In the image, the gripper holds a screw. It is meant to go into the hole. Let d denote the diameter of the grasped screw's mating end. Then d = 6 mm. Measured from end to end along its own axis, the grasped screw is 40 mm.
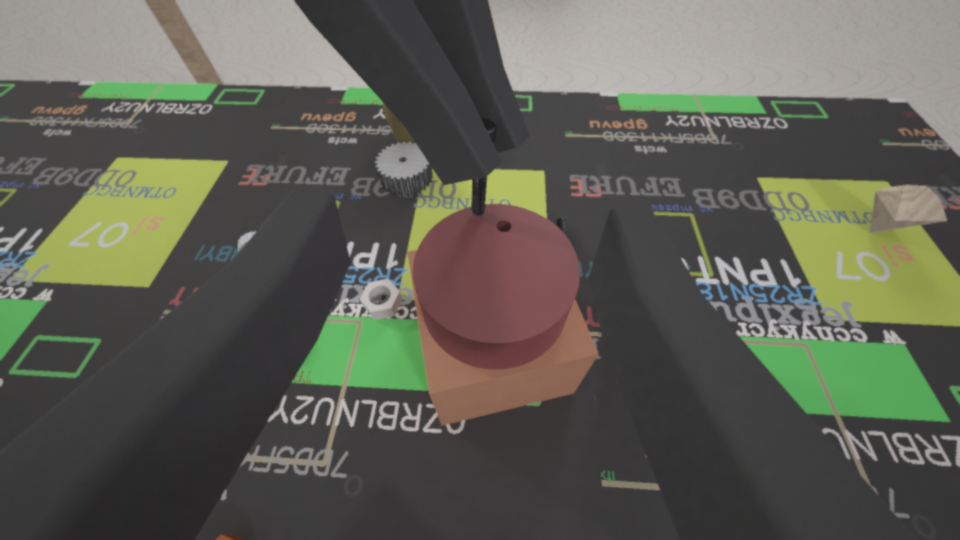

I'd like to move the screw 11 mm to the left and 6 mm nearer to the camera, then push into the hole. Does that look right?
No. That move goes the wrong way. Swing the screw's top 3° to the left and 4° nearer to the camera, pivoting on its tip. Shift the screw 11 mm to the right and 6 mm nearer to the camera. Then guide it straight in.

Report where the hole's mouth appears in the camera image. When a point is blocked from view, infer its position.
[503, 226]

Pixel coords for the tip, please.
[477, 211]

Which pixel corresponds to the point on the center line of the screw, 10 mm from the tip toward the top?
[478, 193]

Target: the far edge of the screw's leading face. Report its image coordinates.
[478, 206]

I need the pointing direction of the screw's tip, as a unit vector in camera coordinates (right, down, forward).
[-0.04, 0.64, 0.77]
